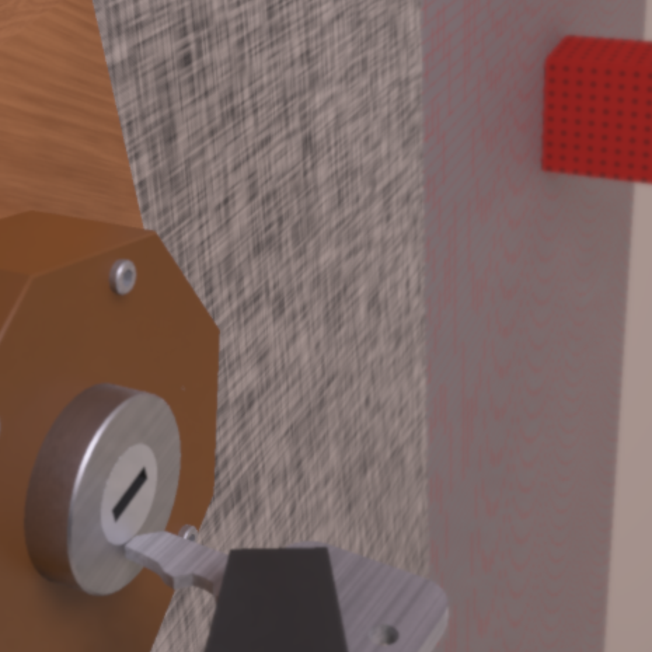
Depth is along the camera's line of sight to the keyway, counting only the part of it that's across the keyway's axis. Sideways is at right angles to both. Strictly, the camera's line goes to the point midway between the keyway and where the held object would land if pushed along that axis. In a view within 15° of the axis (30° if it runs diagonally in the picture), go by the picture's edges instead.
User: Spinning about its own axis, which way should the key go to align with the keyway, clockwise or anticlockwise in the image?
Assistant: It should go anticlockwise.
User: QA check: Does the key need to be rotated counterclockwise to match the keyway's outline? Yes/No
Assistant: Yes
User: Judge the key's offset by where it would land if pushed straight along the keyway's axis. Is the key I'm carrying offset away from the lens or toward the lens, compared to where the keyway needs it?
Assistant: It's offset away from the lens.
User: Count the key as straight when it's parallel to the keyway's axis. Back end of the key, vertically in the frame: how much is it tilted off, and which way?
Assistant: 3°, down
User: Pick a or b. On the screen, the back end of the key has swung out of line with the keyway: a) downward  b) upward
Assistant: a
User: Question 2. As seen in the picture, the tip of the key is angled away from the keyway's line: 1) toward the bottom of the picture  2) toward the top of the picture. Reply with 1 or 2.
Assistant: 2
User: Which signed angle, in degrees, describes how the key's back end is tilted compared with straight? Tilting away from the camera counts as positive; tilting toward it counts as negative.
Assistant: -3°
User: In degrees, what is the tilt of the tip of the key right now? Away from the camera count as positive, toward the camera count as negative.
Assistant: +3°
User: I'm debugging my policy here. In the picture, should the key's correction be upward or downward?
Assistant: Upward
